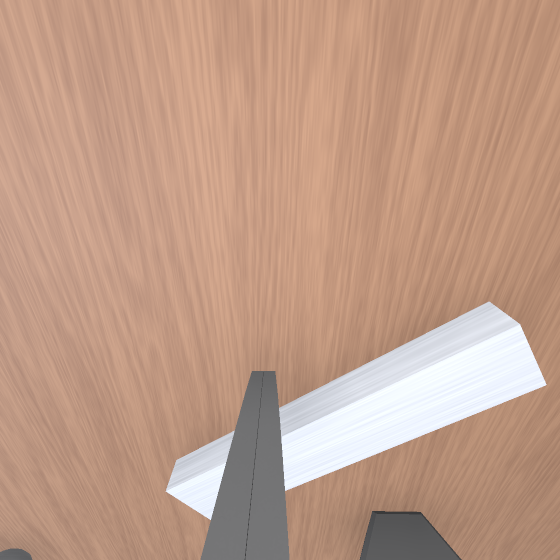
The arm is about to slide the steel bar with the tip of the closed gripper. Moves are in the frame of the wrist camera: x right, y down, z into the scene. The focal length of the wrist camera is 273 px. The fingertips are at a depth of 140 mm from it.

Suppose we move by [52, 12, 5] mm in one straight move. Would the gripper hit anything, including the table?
Yes.
